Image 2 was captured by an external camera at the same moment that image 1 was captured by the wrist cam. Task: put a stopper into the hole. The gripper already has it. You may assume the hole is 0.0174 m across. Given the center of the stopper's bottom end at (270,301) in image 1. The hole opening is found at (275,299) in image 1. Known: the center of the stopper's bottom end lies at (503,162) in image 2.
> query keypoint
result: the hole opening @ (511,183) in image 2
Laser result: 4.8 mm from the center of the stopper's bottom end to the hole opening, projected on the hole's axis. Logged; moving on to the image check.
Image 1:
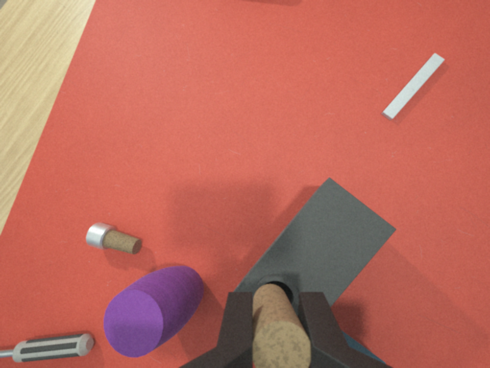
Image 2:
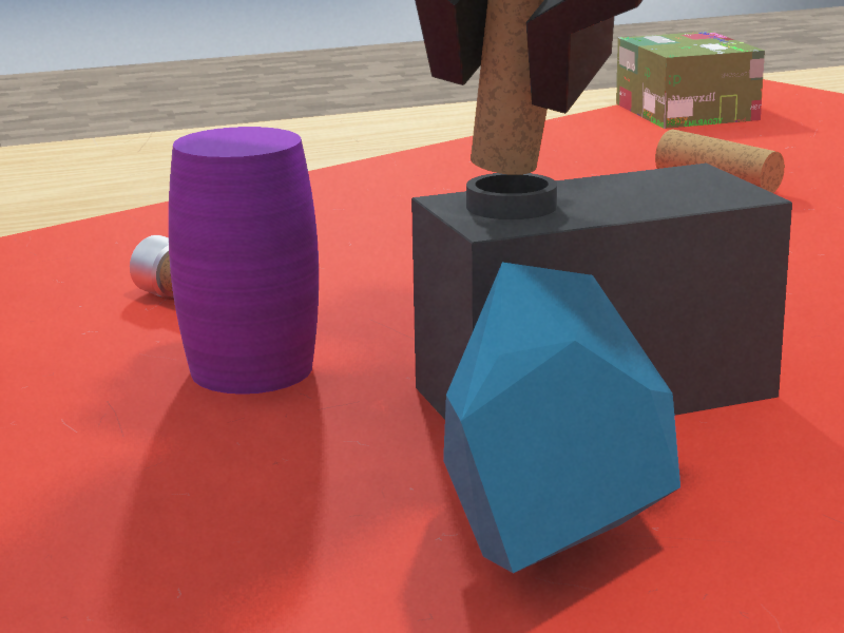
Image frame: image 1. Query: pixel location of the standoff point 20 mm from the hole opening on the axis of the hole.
(272,314)
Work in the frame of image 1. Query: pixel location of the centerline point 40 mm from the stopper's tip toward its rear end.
(279,342)
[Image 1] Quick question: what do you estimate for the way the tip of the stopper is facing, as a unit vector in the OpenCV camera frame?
[0.00, 0.09, 1.00]
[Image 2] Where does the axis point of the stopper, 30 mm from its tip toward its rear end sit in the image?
(521,39)
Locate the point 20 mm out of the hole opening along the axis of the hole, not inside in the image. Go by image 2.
(511,100)
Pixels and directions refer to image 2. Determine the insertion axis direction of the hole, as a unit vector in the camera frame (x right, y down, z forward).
[0.02, 0.94, 0.35]
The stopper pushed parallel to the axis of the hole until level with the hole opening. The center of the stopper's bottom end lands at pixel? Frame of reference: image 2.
(503,182)
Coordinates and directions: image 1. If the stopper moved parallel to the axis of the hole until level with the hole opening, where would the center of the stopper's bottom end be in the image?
(271,298)
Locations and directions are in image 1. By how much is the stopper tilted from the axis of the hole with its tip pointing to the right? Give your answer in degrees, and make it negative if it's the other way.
-9
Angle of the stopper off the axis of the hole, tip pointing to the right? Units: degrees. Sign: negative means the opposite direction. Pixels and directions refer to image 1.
-9
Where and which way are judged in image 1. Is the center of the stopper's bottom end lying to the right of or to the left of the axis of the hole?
Left
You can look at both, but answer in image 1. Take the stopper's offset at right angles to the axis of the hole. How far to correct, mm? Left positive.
-2.4 mm
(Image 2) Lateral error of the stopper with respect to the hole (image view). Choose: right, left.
Left
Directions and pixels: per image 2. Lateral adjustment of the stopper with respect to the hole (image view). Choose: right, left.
Right
